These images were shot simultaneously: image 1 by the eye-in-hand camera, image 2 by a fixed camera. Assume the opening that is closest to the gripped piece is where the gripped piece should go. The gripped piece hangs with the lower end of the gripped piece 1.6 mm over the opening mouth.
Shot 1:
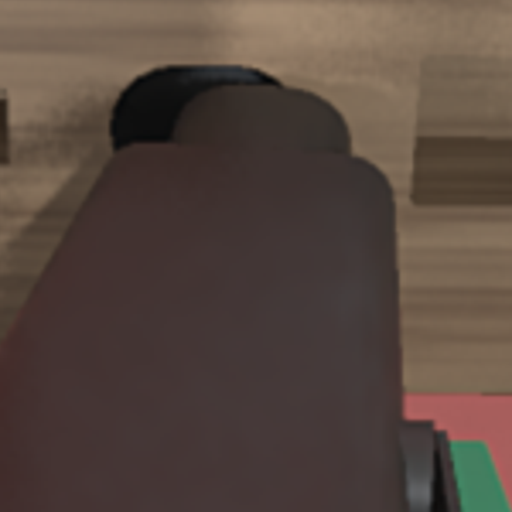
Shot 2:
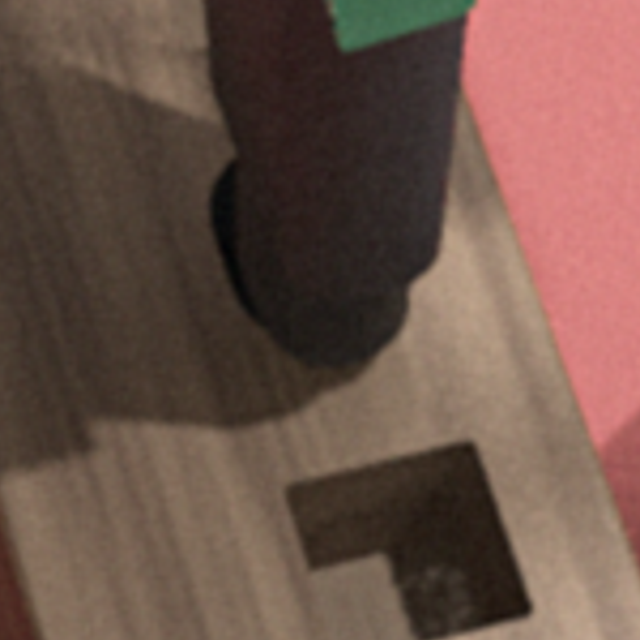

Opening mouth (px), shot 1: (205, 129)
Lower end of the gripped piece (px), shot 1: (264, 136)
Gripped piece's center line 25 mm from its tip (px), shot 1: (236, 247)
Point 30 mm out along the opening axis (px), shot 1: (210, 264)
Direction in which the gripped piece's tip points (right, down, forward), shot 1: [0.14, -0.49, 0.86]
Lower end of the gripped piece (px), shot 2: (323, 291)
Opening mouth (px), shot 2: (301, 239)
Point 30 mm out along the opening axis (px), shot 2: (320, 51)
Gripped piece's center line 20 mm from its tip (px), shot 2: (324, 140)
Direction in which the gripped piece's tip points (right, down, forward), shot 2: [0.03, 0.61, 0.79]
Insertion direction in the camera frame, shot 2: [-0.01, 0.50, 0.87]
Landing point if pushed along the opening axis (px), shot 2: (322, 300)
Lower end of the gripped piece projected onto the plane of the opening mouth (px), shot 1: (263, 130)
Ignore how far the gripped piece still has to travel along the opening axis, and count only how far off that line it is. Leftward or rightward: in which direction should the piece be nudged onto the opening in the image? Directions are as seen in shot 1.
Leftward
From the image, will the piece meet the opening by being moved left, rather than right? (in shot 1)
Yes
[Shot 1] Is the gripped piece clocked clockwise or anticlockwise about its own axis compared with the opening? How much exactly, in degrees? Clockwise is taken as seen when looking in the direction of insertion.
Anticlockwise, 0.7°
